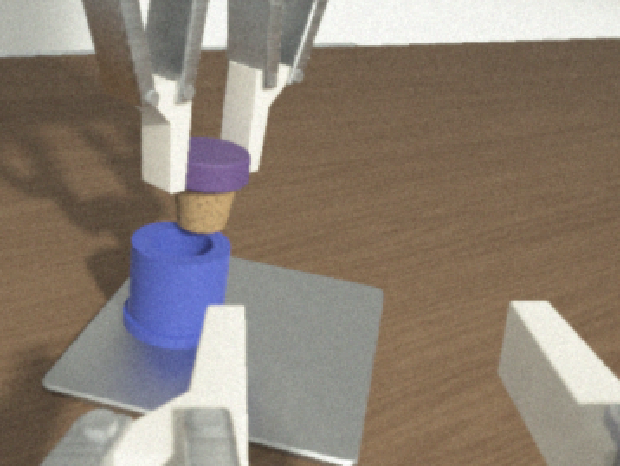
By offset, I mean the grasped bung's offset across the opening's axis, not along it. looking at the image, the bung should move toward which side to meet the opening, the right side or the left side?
the left side
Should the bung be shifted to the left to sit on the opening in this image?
Yes
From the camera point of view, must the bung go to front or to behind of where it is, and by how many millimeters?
To front, 15 mm
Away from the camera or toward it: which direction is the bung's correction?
Toward the camera.
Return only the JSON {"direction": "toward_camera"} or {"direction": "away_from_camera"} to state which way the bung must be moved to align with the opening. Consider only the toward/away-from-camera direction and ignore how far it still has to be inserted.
{"direction": "toward_camera"}
